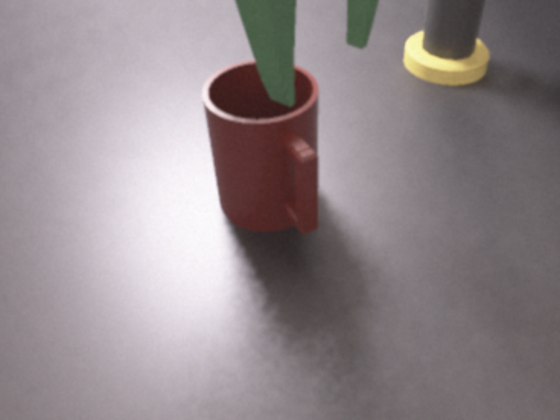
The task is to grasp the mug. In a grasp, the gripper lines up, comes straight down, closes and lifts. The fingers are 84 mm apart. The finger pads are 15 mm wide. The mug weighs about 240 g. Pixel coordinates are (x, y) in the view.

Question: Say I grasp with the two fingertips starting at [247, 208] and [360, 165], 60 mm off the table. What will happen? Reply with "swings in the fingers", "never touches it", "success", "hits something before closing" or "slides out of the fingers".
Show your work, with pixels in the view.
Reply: Way in: clear.
The fingers overlap it by 28 mm from their tips.
Width at the pads: 11 mm
Once gripped, the pads press on it head-on.
Weight: about 240 g
Center of mass: [269, 157], 55 mm horizontally from the middle of where it's gripped
The pads can hold that.
Answer: success
